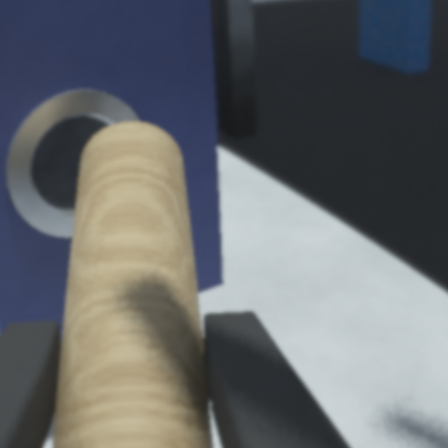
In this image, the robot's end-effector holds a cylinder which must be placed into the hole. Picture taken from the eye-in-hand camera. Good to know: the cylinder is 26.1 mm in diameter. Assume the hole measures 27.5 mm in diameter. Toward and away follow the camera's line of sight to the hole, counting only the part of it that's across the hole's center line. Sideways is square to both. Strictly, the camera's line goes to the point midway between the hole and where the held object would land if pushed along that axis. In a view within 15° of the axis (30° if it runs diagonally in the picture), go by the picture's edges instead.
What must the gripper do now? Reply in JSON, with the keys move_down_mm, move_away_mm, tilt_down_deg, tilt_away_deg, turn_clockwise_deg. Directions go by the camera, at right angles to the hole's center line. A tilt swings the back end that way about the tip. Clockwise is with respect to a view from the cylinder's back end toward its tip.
{"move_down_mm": 6.9, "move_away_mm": -3.7, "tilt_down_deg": -25, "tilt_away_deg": 16, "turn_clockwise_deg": 0}
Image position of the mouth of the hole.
[80, 165]
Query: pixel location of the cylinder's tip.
[131, 167]
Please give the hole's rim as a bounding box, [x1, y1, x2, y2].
[33, 117, 125, 212]
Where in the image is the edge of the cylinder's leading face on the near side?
[94, 136]
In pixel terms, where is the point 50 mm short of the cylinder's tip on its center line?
[132, 290]
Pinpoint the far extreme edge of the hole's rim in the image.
[116, 187]
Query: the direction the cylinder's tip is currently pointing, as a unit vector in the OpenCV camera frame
[-0.02, -0.70, 0.72]
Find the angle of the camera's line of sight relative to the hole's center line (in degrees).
29.6 degrees
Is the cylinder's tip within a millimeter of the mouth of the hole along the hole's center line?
No
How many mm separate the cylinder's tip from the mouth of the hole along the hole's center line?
16.2 mm
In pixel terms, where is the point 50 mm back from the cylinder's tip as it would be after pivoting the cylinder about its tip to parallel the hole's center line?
[247, 238]
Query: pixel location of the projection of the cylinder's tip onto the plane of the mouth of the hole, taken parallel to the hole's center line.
[104, 150]
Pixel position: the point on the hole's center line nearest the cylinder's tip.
[106, 183]
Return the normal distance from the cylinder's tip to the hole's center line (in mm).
7.8 mm
